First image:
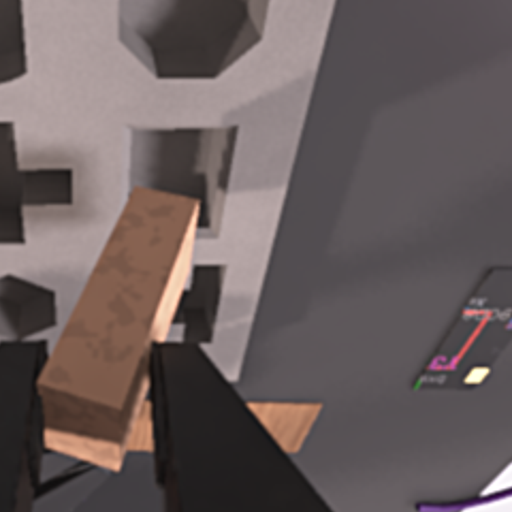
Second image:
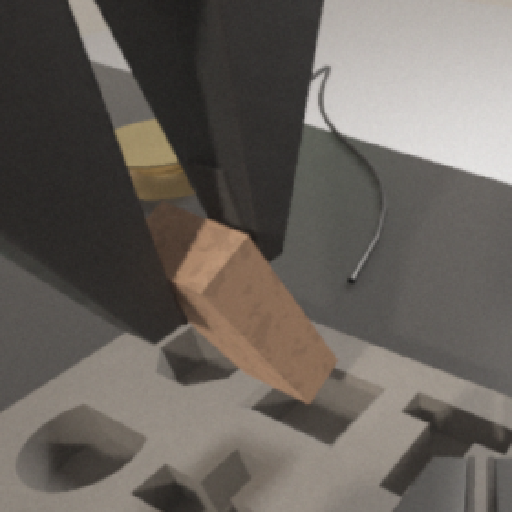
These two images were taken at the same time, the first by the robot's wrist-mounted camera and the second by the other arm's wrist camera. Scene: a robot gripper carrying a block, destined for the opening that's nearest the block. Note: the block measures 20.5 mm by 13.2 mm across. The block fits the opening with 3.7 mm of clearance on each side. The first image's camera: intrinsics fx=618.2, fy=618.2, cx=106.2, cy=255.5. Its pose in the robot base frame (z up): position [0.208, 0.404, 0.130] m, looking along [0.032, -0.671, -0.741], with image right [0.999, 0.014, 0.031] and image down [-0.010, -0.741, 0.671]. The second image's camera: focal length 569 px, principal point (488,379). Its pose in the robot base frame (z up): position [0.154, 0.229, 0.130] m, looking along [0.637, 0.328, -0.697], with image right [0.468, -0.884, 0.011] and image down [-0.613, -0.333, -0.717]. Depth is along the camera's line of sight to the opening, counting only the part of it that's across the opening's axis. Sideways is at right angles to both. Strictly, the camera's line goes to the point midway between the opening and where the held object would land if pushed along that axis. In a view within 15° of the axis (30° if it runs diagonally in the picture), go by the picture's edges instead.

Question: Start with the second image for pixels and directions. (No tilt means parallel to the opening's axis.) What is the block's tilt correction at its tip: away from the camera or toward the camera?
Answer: The tip needs 16.7° toward the camera.
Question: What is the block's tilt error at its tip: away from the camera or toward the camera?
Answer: The tip is off by 16.7° away from the camera.
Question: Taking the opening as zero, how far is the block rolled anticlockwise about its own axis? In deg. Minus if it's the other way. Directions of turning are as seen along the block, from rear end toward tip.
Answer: -0.1
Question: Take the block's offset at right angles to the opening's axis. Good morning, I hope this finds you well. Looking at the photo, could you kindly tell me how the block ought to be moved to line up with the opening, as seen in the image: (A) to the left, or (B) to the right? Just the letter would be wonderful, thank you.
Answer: B
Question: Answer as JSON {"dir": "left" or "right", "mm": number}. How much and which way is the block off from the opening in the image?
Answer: {"dir": "left", "mm": 3.0}
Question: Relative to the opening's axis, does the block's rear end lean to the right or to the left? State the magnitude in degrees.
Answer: left, 13.7°
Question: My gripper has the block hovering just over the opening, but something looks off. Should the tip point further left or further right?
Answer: Further left.
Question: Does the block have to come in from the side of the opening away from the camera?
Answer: No
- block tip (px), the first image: (162,229)
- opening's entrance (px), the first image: (174,186)
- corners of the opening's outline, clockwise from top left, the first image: (132,133), (228,133), (211,233), (127,233)
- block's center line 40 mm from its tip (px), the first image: (98,385)
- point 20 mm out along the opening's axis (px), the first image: (185,244)
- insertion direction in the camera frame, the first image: [-0.03, -0.67, 0.74]
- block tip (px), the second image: (291,366)
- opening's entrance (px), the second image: (313,397)
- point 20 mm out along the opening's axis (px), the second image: (297,341)
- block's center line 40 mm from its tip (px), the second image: (206,273)
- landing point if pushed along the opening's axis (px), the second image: (304,407)
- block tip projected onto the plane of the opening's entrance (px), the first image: (156,188)
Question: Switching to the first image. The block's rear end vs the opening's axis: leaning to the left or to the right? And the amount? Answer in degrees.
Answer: left, 21.5°
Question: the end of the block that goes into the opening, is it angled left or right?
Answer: right
